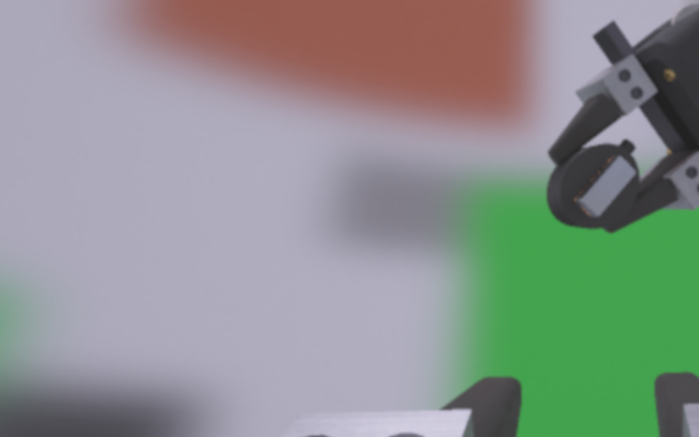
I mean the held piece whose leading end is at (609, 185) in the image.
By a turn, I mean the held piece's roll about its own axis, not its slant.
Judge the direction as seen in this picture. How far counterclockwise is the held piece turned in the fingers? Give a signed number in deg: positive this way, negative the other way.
+9.0
